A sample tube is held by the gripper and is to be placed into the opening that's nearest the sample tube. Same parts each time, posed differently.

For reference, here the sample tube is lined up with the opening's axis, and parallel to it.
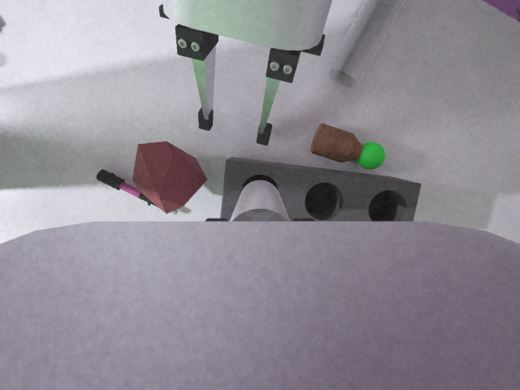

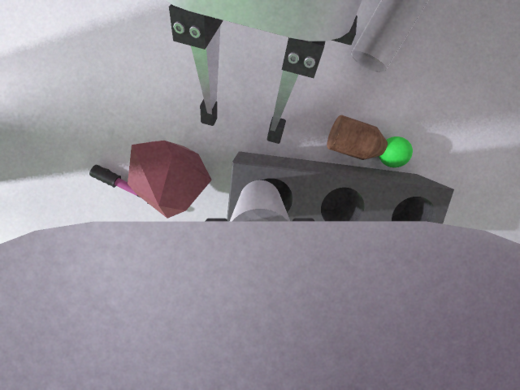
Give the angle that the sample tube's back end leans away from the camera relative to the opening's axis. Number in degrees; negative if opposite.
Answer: -6.5
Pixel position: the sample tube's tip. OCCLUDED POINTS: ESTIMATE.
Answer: [260, 200]
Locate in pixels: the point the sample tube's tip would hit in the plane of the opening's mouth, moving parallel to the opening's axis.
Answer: [260, 199]
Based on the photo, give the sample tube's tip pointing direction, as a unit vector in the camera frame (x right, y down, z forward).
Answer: [0.00, -0.17, 0.98]
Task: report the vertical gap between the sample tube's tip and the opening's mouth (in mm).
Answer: 1.6

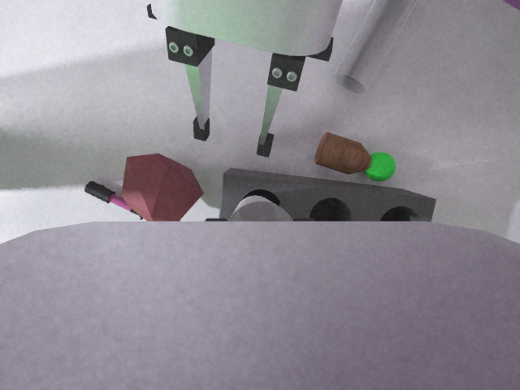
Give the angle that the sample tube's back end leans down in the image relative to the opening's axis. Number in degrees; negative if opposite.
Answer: -8.7
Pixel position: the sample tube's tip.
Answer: [255, 215]
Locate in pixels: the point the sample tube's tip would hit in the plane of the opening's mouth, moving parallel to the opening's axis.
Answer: [255, 213]
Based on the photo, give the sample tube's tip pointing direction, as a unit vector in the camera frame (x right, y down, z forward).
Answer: [-0.04, -0.02, 1.00]
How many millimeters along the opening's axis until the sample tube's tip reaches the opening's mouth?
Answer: Hard to tell from nearly end-on: probably 0 to 17 mm. A side view would help.

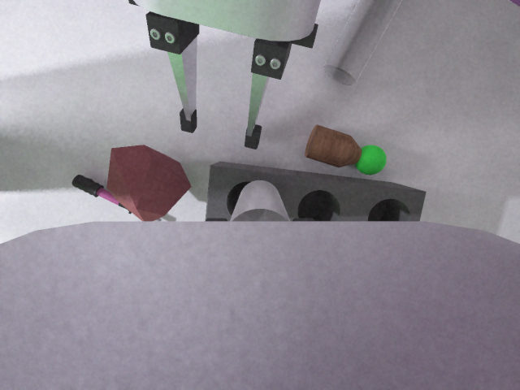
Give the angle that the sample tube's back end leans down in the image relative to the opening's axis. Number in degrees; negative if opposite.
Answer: 0.0
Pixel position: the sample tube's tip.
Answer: [259, 200]
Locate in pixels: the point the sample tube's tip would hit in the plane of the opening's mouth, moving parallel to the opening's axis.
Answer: [259, 199]
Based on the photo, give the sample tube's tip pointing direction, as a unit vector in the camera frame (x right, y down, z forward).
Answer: [0.00, -0.17, 0.98]
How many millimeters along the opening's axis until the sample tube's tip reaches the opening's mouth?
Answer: Hard to tell from nearly end-on: probably 0 to 14 mm. A side view would help.

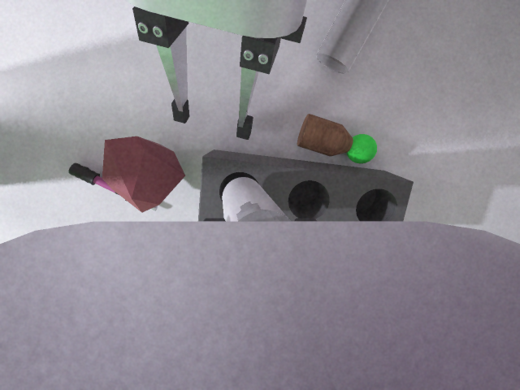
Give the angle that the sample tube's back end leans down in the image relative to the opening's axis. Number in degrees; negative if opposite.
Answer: -2.6
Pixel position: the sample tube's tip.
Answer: [243, 197]
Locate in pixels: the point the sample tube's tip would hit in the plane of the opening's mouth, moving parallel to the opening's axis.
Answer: [243, 193]
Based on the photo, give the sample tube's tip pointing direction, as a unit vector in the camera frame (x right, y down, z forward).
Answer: [-0.15, -0.20, 0.97]
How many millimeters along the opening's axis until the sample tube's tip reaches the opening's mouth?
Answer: Hard to tell from nearly end-on: probably 0 to 22 mm. A side view would help.

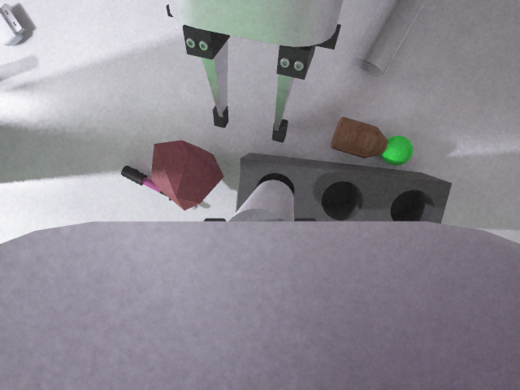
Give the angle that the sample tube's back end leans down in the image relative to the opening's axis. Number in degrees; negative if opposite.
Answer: -3.1
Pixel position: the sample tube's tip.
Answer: [273, 200]
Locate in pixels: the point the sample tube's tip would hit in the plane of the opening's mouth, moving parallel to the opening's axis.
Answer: [275, 193]
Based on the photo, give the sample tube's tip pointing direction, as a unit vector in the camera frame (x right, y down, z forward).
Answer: [0.12, -0.18, 0.98]
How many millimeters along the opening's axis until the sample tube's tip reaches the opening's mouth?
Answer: Hard to tell from nearly end-on: probably 10 to 33 mm. A side view would help.

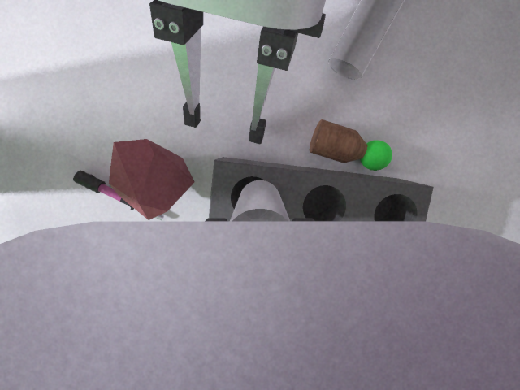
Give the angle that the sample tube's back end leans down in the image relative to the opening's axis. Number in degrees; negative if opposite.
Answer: 0.0
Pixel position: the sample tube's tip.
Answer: [260, 200]
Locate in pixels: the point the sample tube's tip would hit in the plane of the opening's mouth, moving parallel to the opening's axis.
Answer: [260, 199]
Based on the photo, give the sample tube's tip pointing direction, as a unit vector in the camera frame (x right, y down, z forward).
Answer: [0.00, -0.17, 0.98]
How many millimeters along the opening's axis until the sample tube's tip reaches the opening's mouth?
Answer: Hard to tell from nearly end-on: probably 0 to 11 mm. A side view would help.

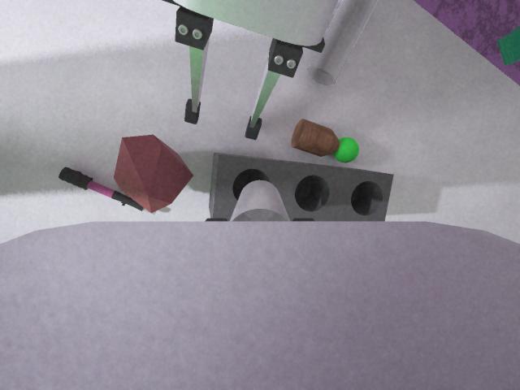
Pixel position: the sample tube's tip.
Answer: [260, 200]
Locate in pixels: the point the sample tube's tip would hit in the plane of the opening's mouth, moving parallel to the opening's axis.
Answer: [252, 193]
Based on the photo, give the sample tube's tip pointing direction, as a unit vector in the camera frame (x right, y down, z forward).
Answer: [0.00, -0.17, 0.98]
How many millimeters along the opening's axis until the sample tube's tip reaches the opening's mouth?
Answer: Hard to tell from nearly end-on: probably 15 to 38 mm. A side view would help.
